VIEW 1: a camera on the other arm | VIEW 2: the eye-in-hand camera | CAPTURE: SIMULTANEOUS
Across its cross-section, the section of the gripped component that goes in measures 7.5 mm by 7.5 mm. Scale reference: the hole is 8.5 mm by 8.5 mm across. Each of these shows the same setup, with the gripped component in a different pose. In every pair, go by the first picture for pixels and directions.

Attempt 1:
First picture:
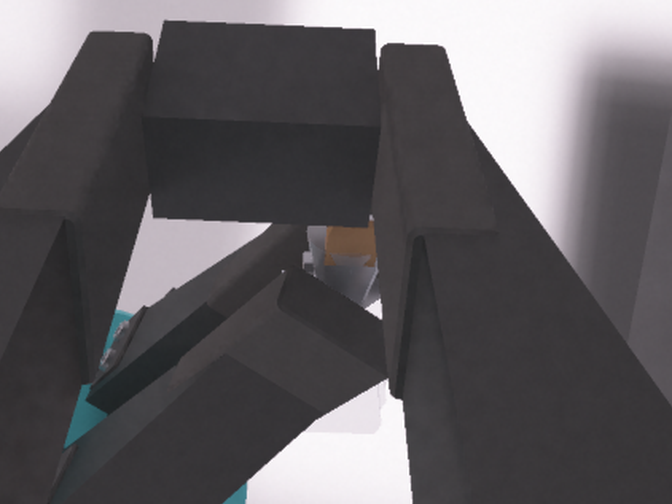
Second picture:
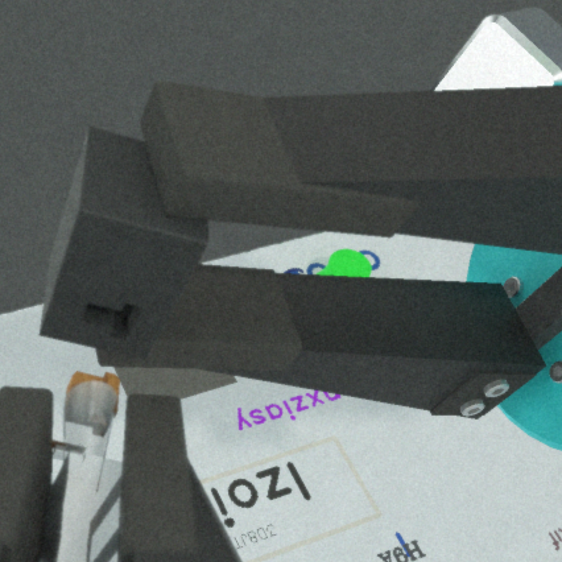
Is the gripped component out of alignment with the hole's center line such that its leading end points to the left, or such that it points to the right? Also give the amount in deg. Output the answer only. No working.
1° right
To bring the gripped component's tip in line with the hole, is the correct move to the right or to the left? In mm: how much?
7 mm left
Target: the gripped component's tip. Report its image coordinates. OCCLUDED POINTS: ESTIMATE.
(353,211)
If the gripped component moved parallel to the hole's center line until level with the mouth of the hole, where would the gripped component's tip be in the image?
(357,176)

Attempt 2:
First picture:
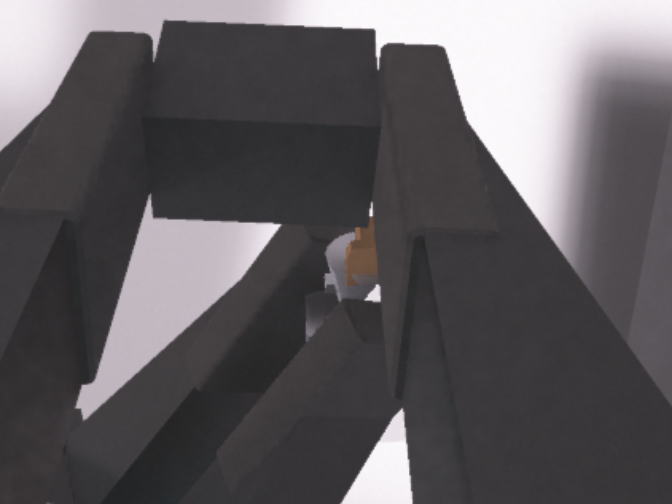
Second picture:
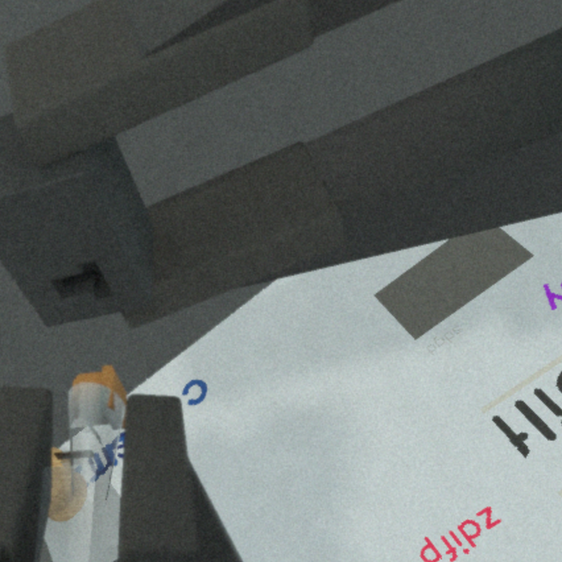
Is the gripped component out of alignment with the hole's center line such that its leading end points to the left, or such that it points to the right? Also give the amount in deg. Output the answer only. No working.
3° left
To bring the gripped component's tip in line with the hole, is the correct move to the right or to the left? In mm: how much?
10 mm left
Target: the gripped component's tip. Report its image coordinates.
(369,231)
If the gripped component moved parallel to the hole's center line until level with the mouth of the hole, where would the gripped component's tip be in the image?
(376,179)

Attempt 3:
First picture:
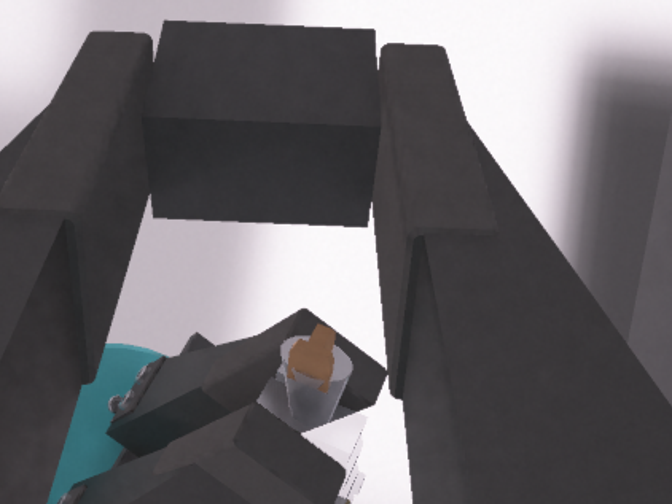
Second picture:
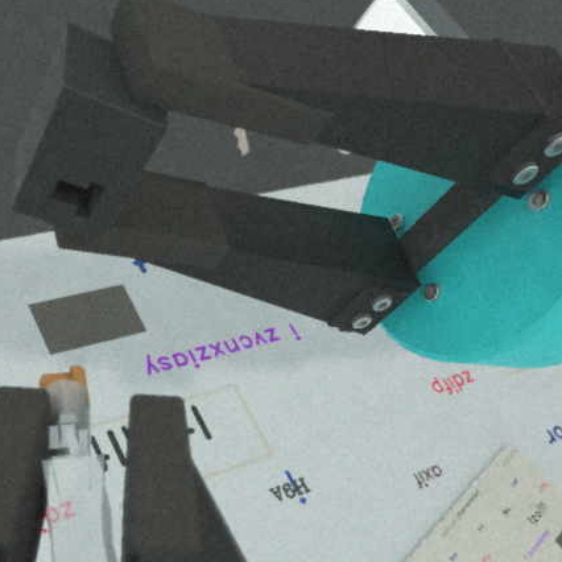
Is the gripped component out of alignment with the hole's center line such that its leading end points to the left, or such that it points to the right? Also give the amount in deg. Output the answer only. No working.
1° right
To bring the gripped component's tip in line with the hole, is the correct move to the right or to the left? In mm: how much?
4 mm left
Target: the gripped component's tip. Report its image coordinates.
(318,338)
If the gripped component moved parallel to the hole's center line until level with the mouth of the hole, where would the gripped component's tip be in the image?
(332,177)

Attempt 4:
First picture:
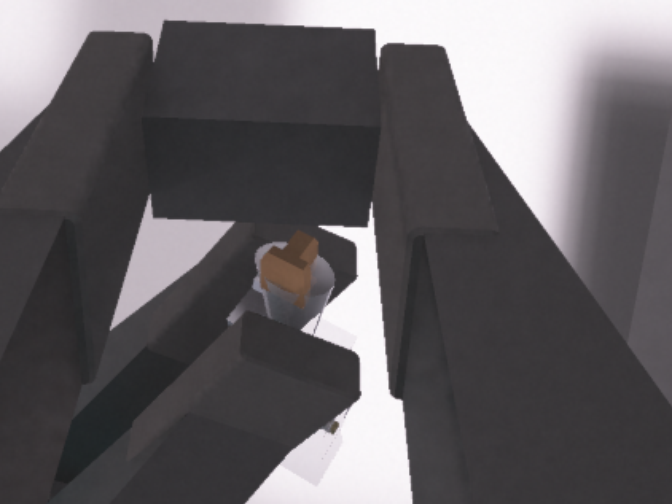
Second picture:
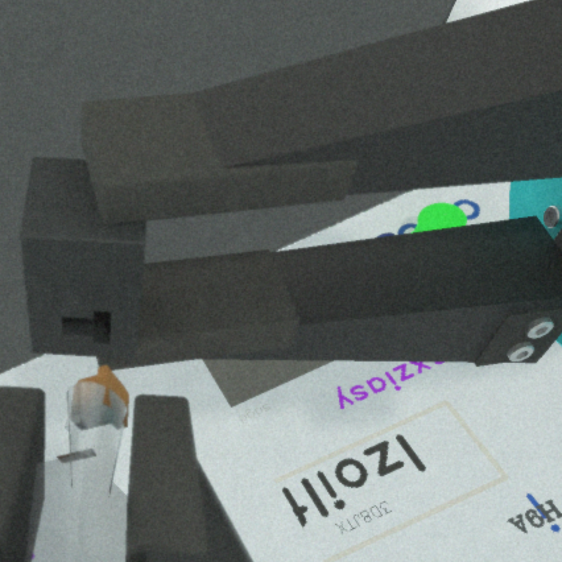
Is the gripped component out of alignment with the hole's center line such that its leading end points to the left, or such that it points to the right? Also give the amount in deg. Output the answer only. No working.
0°
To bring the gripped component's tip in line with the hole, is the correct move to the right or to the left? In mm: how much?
1 mm right
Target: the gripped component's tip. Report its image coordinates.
(295,247)
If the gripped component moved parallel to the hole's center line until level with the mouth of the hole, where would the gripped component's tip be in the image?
(298,192)

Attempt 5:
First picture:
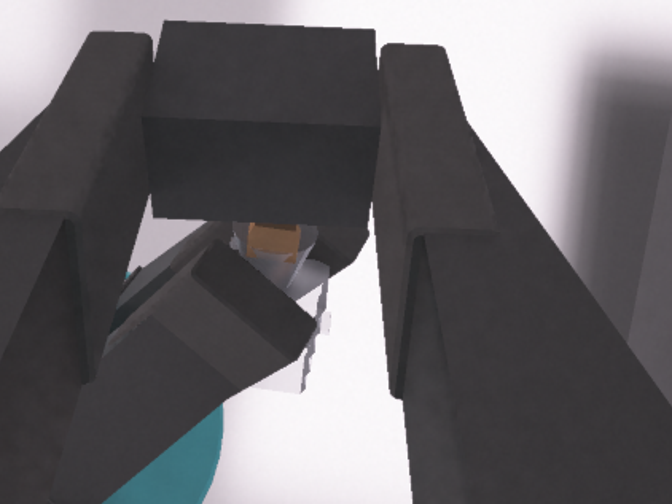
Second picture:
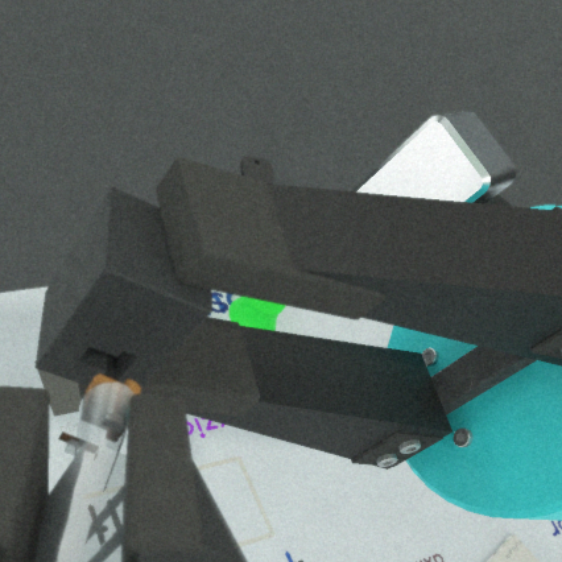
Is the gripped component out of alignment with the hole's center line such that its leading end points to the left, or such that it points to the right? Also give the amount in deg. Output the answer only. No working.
3° right
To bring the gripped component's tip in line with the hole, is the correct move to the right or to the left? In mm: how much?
4 mm right
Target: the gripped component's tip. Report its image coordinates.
(277,211)
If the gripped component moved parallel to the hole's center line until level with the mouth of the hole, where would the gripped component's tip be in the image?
(278,174)
